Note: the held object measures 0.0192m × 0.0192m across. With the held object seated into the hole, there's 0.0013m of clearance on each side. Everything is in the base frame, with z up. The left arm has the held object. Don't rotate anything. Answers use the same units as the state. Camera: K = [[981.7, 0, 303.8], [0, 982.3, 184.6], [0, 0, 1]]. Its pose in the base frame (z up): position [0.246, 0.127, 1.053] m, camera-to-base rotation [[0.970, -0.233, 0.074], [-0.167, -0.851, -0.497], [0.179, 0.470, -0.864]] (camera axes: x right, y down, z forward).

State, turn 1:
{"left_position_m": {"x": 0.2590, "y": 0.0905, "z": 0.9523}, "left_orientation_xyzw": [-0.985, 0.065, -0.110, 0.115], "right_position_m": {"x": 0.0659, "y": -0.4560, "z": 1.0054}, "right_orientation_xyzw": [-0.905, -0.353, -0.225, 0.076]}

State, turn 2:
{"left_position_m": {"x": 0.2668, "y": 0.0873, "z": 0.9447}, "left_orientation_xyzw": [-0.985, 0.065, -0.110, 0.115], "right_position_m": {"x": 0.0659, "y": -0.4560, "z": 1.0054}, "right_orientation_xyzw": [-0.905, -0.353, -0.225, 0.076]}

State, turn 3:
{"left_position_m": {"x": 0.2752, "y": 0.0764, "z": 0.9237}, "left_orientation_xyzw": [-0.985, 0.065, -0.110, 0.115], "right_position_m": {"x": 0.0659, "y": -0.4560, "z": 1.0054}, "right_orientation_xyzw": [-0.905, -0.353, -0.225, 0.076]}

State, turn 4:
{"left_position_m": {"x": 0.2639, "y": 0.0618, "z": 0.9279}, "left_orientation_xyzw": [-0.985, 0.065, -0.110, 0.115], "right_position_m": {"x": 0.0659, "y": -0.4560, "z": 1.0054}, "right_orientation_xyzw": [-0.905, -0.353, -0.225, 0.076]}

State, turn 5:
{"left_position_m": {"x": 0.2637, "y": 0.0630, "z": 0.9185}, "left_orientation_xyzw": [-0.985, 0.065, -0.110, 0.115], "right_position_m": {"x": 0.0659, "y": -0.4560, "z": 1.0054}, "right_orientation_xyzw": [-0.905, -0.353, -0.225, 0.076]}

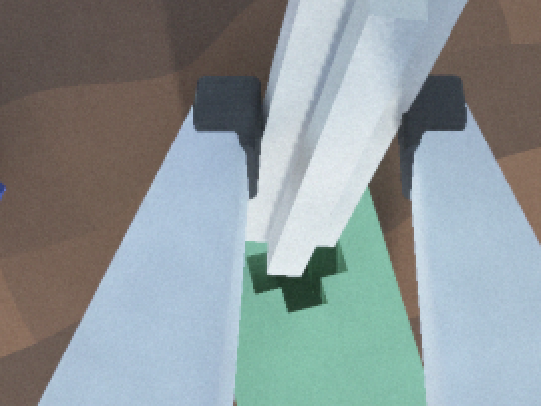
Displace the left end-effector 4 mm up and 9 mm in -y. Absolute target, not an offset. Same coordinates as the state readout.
{"x": 0.2637, "y": 0.0540, "z": 0.9225}
